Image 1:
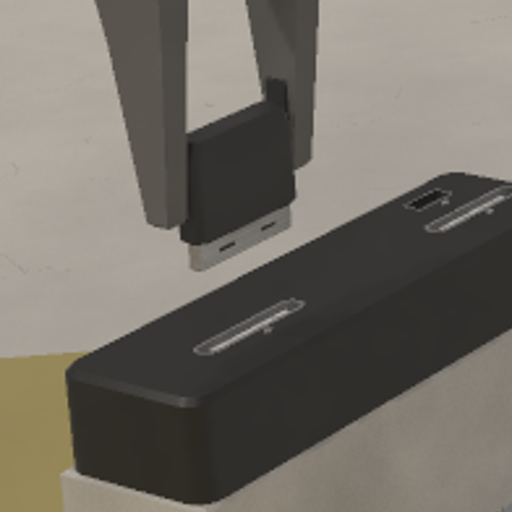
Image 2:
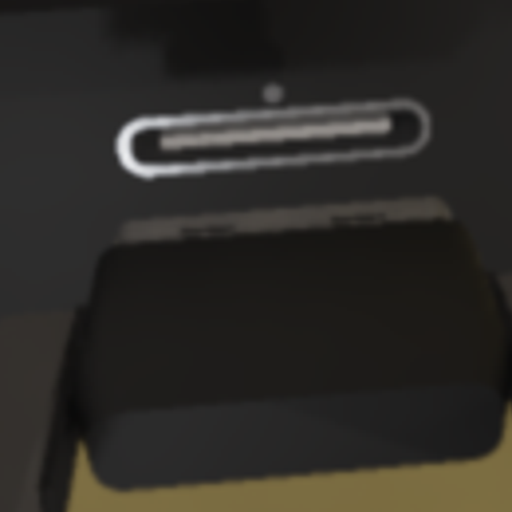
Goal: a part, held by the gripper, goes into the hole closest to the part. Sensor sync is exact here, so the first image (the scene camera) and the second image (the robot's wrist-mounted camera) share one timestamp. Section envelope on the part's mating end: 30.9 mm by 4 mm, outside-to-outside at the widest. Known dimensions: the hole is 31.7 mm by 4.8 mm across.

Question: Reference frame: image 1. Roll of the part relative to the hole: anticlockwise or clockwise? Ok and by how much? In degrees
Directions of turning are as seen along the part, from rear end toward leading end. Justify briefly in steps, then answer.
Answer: Across its leading end, its midline runs from (234, 246) to (248, 249)
Matched to the hole, that would run from (234, 246) to (248, 249)
So it's rolled about 0°
Answer: 0°
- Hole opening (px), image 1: (250, 326)
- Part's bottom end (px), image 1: (241, 247)
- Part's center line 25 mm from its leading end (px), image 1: (232, 140)
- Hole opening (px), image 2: (276, 137)
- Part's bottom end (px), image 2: (283, 227)
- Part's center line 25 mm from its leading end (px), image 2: (295, 397)
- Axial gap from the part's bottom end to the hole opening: 18.8 mm
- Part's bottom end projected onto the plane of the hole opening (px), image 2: (277, 139)
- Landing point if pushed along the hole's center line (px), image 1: (248, 326)
